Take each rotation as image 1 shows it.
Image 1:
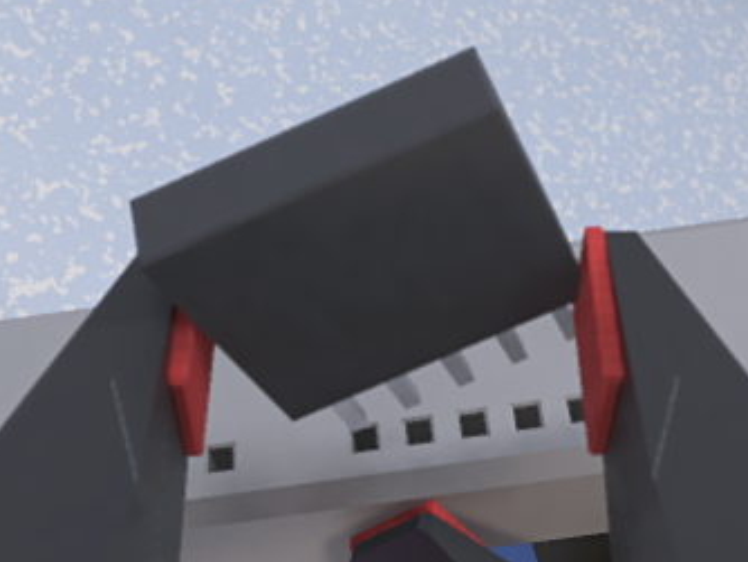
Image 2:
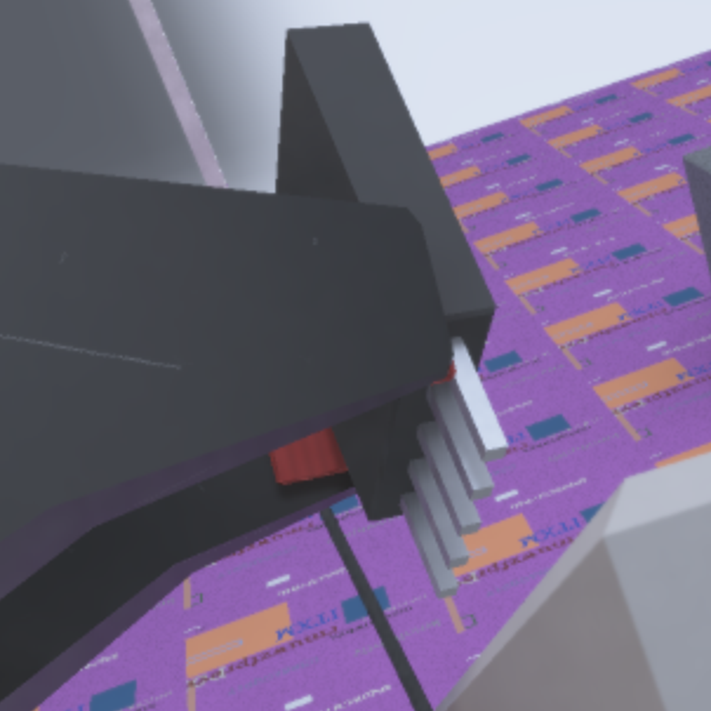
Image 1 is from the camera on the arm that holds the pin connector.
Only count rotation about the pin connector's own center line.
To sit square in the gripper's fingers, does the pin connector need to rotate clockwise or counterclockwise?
clockwise

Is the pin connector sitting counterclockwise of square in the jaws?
yes
